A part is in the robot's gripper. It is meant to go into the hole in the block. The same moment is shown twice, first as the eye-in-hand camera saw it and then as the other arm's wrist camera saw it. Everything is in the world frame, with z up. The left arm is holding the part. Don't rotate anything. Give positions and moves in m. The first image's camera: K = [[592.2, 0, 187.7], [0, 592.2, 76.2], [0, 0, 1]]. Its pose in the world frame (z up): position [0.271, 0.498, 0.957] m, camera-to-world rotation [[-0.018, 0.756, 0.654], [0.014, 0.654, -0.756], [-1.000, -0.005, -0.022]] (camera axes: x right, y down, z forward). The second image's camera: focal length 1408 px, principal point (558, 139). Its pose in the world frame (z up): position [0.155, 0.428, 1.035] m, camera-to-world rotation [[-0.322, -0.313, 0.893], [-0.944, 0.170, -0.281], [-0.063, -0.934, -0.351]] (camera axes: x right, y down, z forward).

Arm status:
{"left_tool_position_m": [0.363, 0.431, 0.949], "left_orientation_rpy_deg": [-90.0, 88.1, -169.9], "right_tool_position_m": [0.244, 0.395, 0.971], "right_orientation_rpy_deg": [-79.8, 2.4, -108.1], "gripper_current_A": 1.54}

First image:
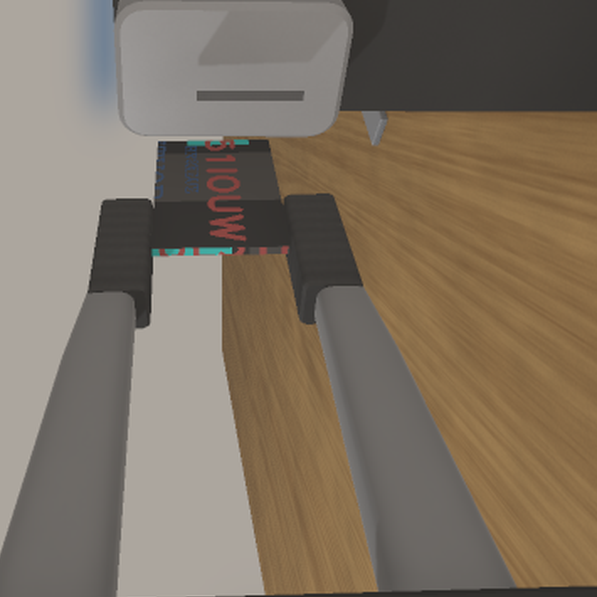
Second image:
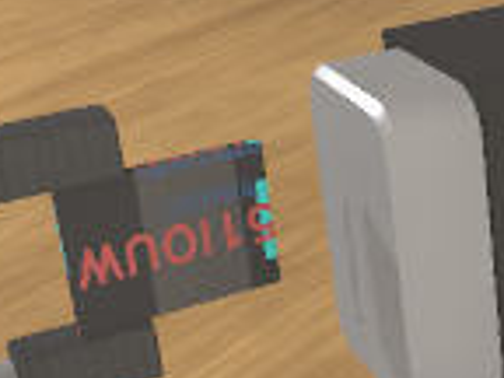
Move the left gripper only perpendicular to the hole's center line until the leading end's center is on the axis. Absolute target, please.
[0.357, 0.430, 0.940]

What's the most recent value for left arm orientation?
[-90.0, 88.1, -169.9]

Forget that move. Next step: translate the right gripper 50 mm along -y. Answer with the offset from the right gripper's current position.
[0.000, -0.050, 0.000]
